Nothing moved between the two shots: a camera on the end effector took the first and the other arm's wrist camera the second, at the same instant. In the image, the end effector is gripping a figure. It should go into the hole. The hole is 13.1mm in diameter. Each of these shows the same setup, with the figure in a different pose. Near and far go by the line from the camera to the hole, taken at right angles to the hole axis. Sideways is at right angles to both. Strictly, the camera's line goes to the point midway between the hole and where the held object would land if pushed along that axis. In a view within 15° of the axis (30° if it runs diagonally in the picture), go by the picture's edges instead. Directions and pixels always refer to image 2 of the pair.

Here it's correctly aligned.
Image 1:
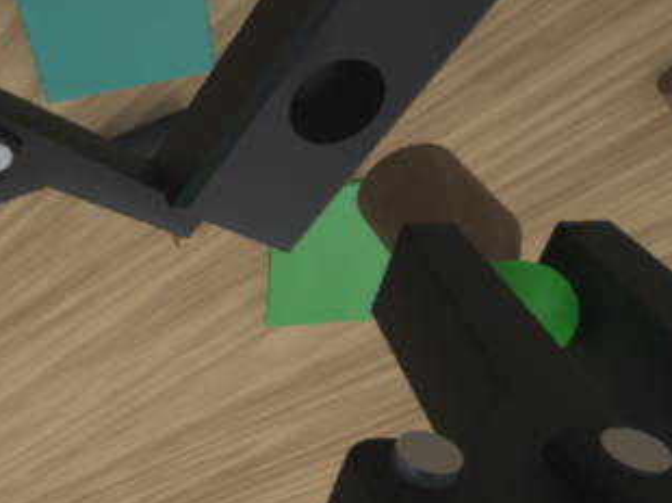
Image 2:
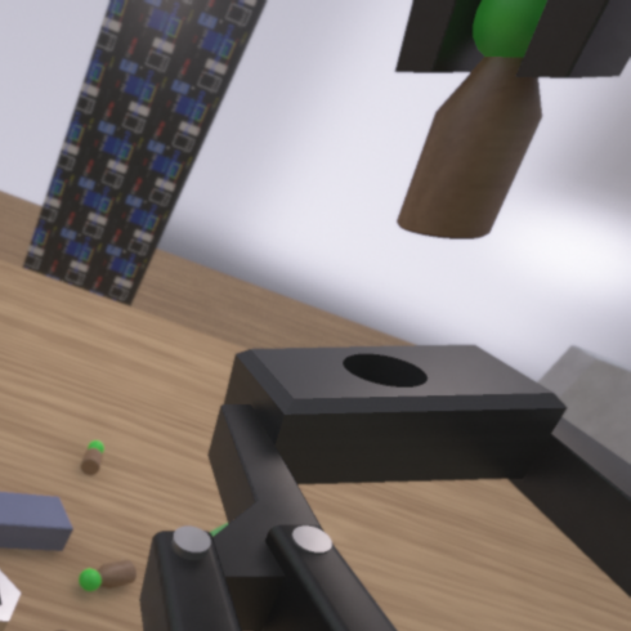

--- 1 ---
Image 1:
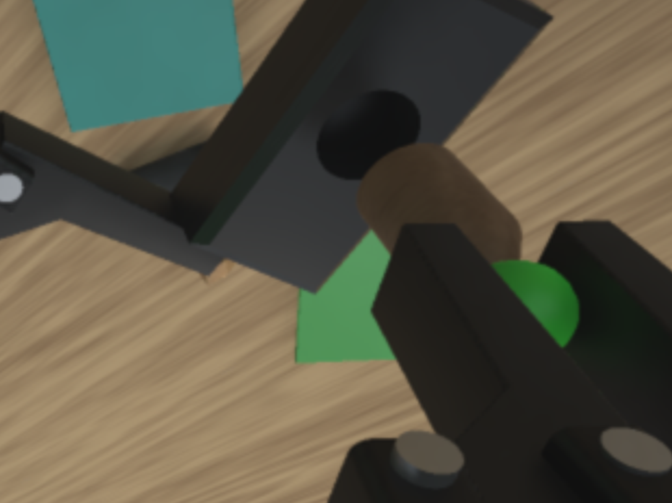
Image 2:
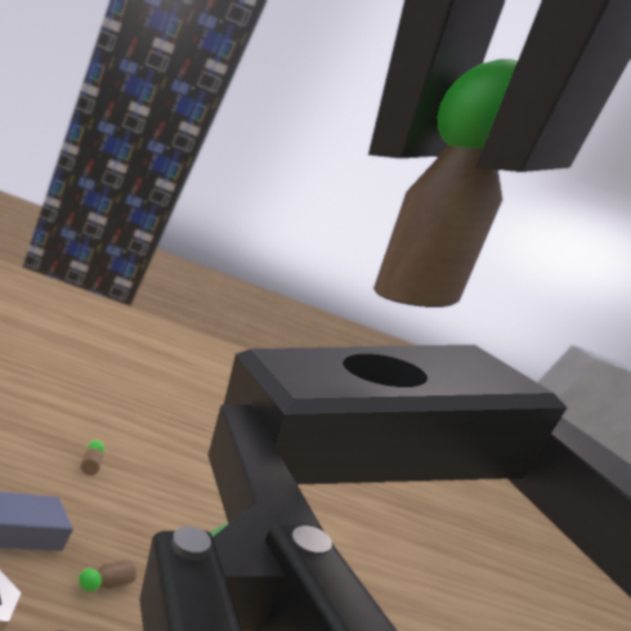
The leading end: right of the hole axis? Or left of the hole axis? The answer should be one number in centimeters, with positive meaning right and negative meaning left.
0.01

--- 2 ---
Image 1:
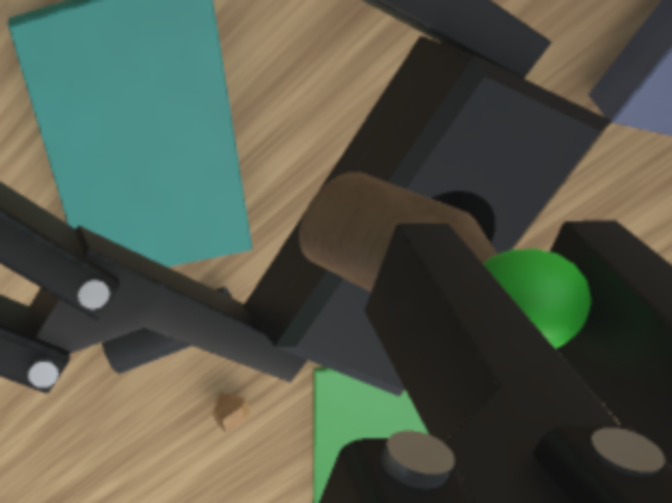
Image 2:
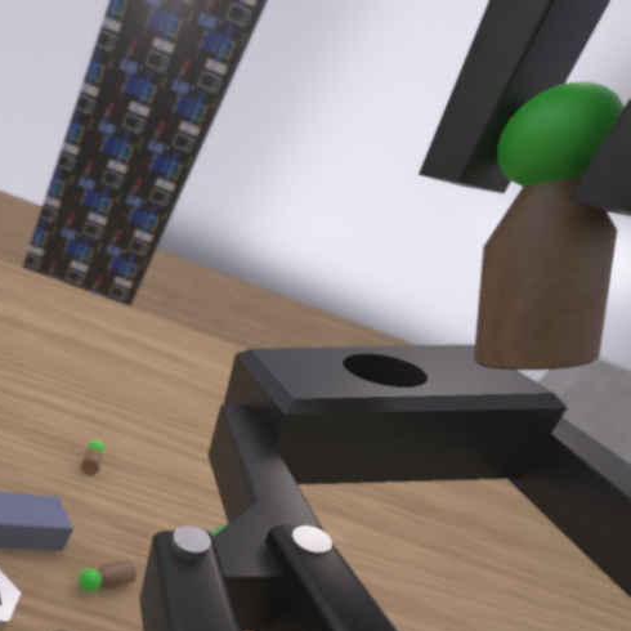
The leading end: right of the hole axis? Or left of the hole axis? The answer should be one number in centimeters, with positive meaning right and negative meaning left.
1.65
